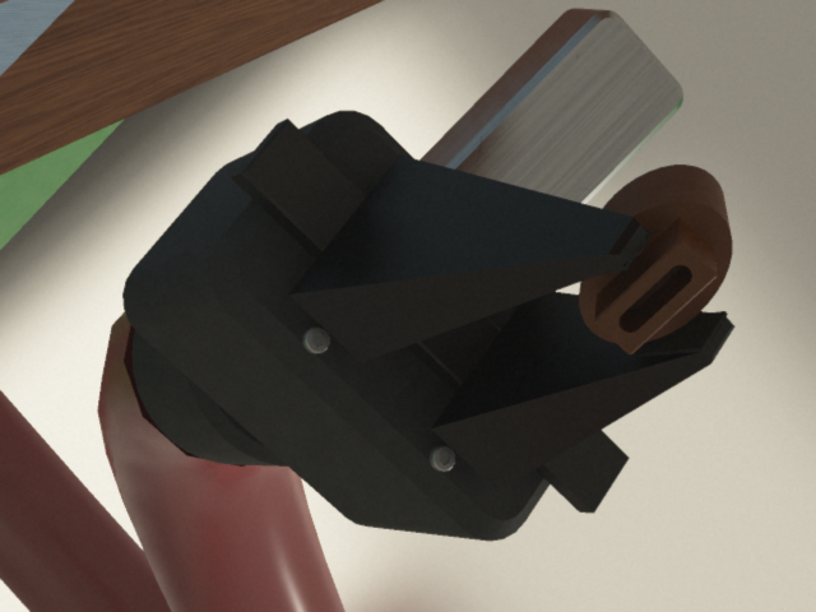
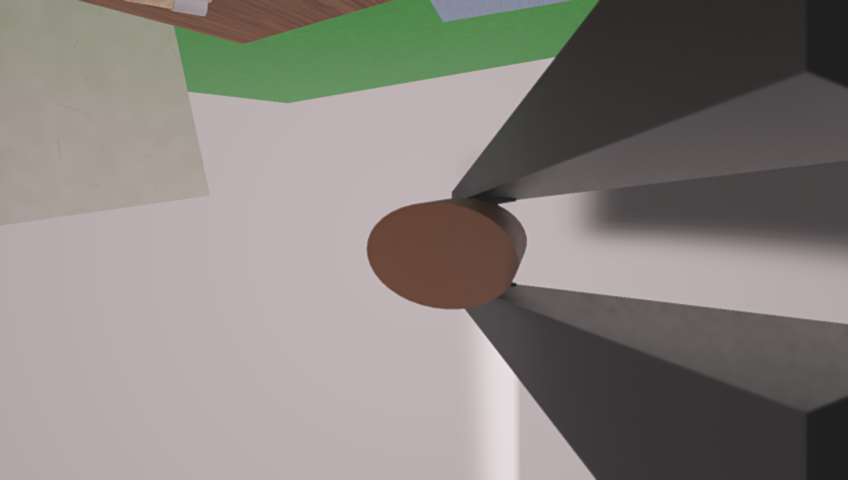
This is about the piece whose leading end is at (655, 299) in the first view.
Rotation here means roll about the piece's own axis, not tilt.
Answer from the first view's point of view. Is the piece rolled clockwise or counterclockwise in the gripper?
Counterclockwise

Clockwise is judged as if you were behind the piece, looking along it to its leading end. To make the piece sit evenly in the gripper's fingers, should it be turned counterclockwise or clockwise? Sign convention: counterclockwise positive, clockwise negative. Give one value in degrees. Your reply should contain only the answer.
6

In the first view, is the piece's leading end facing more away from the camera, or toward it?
Toward

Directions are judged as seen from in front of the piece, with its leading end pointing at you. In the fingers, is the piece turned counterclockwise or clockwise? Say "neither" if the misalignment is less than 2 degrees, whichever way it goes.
Counterclockwise
